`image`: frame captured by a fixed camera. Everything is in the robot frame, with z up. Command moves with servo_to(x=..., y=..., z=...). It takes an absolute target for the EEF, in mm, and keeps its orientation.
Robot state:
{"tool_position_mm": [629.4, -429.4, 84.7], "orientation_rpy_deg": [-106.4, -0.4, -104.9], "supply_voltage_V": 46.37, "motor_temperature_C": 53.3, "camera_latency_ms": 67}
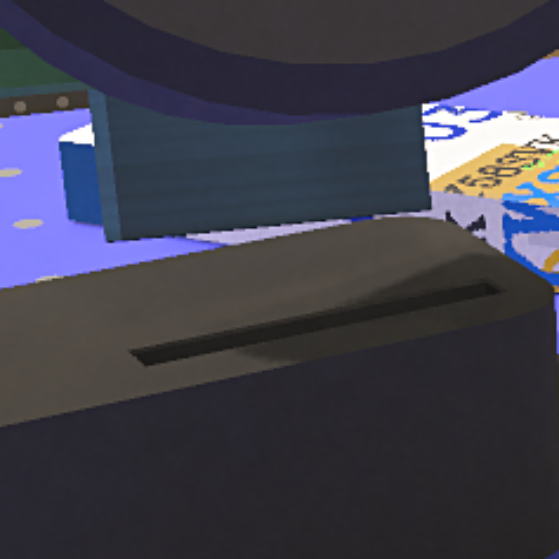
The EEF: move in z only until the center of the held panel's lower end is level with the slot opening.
servo_to(x=629.4, y=-429.4, z=77.3)
